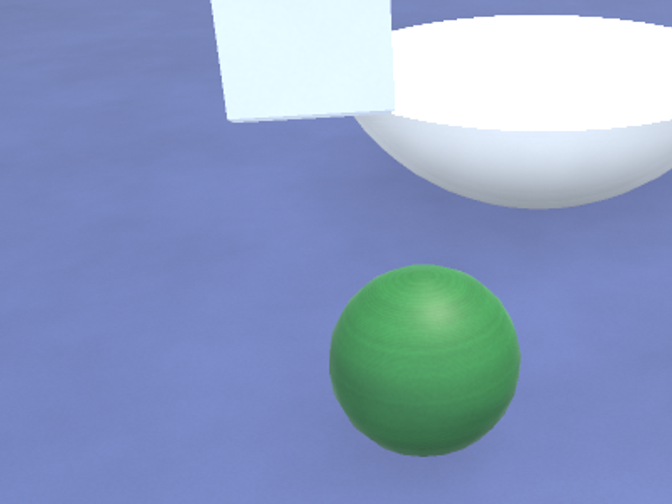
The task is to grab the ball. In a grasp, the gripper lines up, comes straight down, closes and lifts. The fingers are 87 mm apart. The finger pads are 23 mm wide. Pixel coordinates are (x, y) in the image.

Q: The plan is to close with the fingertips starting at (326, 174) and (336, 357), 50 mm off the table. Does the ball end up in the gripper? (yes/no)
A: no
